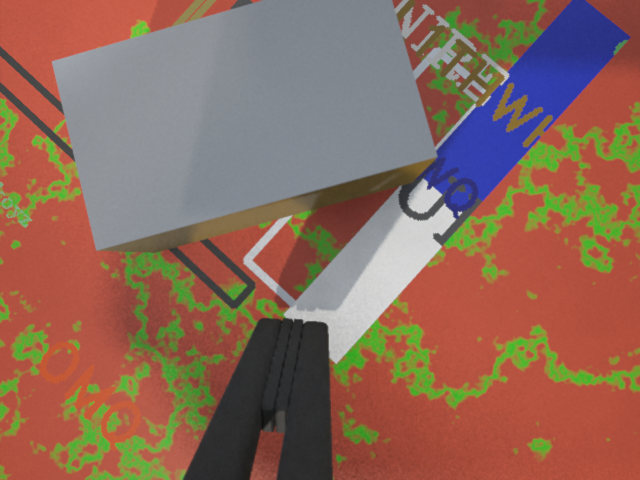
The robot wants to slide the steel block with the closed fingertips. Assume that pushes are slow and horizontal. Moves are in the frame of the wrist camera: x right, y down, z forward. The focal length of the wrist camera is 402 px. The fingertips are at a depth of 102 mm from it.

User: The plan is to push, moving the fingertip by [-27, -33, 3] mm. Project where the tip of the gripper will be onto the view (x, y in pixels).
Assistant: [190, 199]

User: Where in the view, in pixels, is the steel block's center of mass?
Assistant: [253, 129]

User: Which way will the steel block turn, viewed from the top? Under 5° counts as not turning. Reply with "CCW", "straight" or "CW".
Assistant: CW
